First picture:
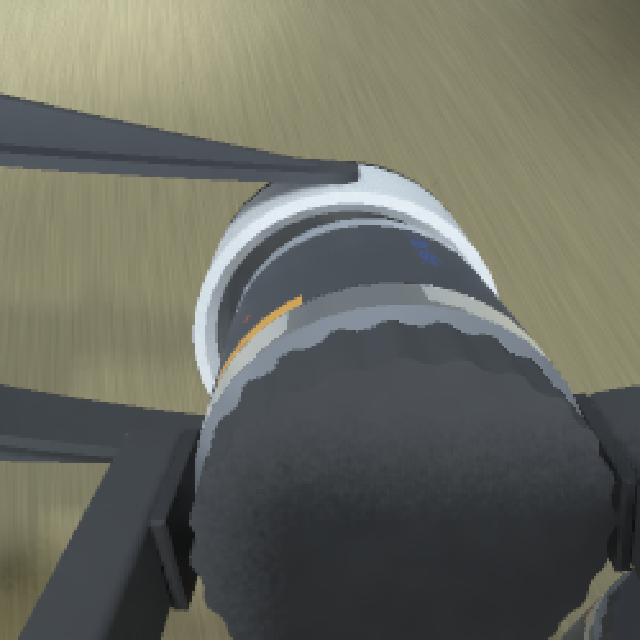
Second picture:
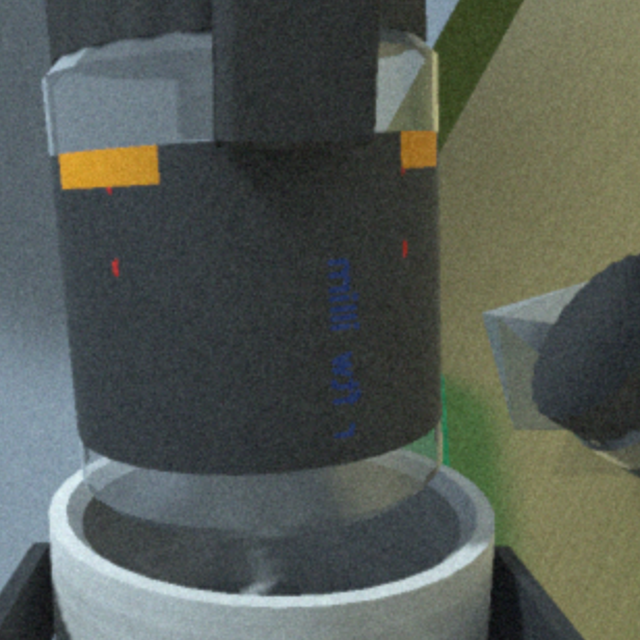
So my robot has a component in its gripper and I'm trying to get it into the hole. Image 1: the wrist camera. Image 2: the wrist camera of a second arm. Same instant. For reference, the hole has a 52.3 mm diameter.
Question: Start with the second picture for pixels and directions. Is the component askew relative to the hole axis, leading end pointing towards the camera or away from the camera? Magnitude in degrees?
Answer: 0°
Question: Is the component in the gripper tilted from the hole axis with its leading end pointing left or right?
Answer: right
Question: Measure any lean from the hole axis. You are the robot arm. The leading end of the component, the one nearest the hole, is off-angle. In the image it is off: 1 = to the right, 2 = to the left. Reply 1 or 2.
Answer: 1
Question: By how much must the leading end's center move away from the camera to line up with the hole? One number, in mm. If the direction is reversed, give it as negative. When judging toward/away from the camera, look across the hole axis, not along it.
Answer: -3
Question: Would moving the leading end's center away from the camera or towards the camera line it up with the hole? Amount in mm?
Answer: 3 mm towards
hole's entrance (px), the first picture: (349, 342)
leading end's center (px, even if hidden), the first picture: (364, 344)
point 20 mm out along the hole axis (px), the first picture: (354, 388)
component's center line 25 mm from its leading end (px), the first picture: (375, 397)
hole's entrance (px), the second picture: (269, 495)
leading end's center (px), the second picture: (261, 467)
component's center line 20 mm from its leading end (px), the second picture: (253, 330)
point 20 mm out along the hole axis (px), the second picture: (271, 357)
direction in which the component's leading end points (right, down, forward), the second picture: [0.06, 0.98, 0.20]
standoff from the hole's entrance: 3 mm
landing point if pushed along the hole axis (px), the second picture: (261, 488)
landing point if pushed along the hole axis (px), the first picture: (363, 337)
